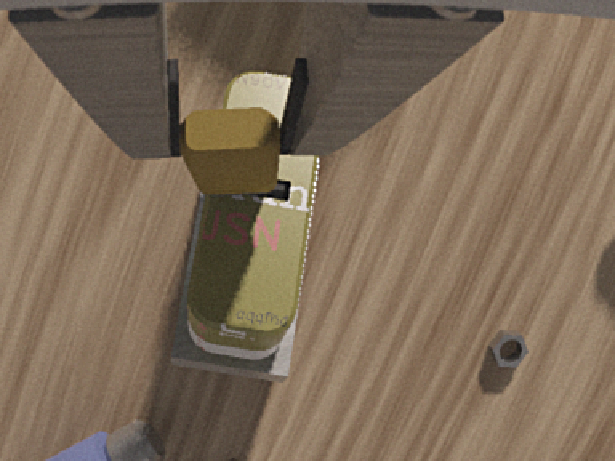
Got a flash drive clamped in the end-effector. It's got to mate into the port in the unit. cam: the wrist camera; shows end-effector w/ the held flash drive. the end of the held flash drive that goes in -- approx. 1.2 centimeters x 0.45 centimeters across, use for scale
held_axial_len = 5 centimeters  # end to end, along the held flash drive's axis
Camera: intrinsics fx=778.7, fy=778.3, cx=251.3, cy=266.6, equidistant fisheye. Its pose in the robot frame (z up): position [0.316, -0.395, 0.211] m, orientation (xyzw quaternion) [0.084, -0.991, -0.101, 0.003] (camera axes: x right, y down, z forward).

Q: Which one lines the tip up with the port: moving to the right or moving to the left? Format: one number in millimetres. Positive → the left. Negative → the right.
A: -5

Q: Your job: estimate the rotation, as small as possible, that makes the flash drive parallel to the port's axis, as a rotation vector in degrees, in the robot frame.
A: [13, -2, -1]

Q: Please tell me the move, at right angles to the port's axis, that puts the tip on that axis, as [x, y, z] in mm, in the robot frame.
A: [-5.2, -0.8, -0.4]

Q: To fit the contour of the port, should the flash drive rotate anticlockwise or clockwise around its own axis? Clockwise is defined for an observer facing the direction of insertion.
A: Clockwise

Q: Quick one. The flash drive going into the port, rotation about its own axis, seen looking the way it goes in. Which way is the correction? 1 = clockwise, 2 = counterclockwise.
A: 1

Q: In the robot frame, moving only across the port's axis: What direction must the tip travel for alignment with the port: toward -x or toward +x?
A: -x

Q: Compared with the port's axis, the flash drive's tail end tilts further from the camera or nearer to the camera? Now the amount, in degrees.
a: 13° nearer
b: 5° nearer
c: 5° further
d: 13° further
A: a

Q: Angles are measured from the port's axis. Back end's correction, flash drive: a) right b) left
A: a

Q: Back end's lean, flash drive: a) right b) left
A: b
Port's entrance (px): (262, 186)
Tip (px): (238, 184)
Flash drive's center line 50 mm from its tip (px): (228, 129)
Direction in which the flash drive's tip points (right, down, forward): [0.02, 0.07, 1.00]
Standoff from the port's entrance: 1 mm
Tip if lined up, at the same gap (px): (263, 184)
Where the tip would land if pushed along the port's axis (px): (238, 186)
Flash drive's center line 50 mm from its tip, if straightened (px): (255, 65)
